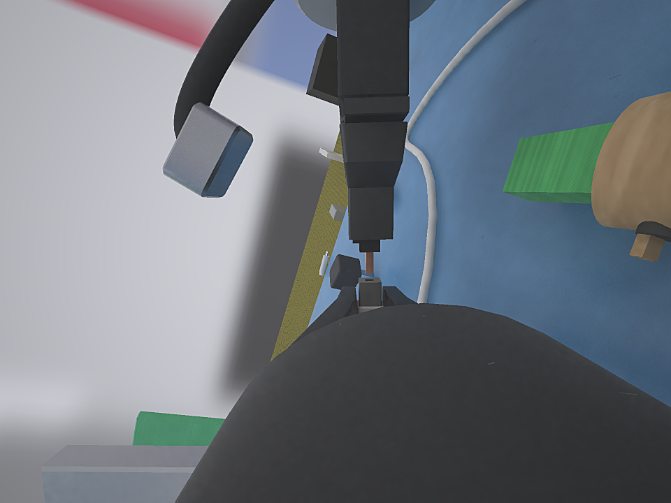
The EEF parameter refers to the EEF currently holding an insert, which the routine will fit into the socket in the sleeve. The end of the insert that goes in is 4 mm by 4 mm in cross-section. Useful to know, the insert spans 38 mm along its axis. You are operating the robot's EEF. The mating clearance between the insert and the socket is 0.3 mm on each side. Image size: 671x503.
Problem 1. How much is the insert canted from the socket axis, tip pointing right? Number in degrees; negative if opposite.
0.0
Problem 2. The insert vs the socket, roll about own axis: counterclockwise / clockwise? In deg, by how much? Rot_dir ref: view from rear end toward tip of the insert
Can't tell exactly from this view: somewhere between 25.0° clockwise and 34.0° counterclockwise. I'd look again from closer, or from another side.
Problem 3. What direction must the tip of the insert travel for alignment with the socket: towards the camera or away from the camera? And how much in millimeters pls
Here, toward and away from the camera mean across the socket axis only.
Can't tell exactly from this view: probably between 6.0 mm towards and 4.0 mm away. I'd look again from closer, or from another side.
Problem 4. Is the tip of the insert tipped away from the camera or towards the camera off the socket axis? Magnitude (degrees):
Unclear from this view: somewhere between 25.0° towards and 6.0° away. I'd look again from closer, or from another side.
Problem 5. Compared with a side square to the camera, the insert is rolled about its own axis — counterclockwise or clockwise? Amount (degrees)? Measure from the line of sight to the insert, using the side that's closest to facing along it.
Hard to tell from this view: probably between 12.0° clockwise and 47.0° counterclockwise. A closer look or another angle would help.
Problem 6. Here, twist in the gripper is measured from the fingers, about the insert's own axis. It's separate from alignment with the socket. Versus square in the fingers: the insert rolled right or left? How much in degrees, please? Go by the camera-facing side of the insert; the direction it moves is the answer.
Can't tell exactly from this view: probably between 42.0° left and 17.0° right. A closer look or another angle would help.
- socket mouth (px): [369, 279]
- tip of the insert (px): [369, 272]
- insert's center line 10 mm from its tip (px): [369, 253]
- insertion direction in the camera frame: [0.02, 0.99, 0.14]
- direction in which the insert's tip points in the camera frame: [0.02, 0.99, 0.14]
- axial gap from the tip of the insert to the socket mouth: 3.8 mm
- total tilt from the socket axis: 0.0°
